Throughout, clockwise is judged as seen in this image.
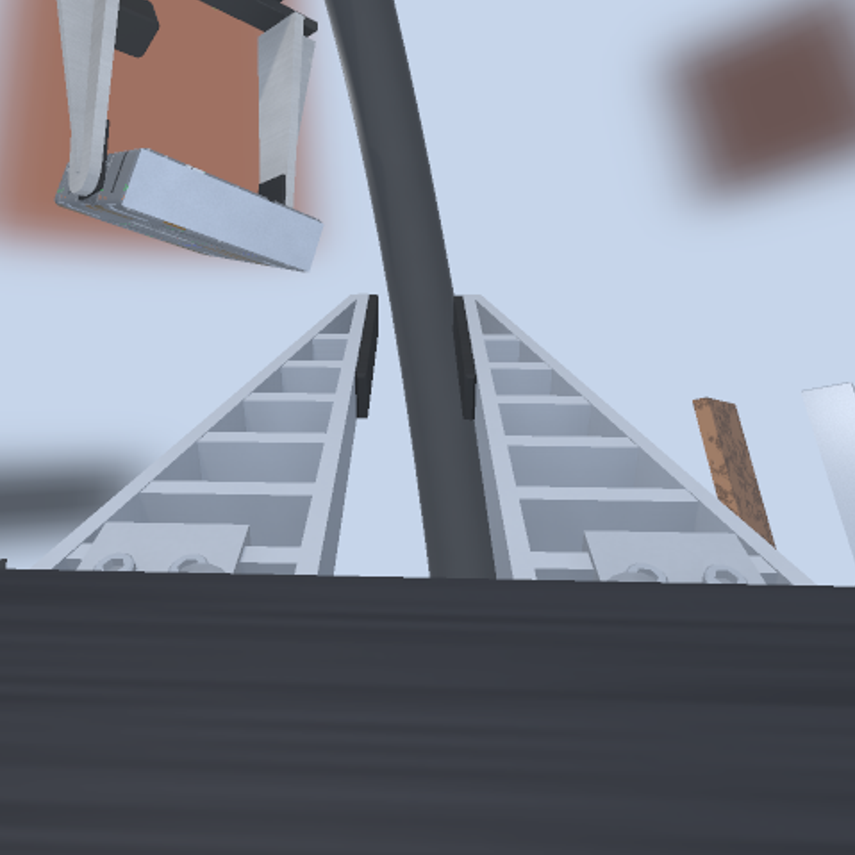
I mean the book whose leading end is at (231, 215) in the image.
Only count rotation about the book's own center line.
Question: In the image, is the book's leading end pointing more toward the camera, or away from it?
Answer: Toward
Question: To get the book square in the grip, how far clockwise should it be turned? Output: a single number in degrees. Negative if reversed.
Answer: -8
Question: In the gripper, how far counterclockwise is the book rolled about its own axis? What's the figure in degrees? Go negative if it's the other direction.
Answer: -8
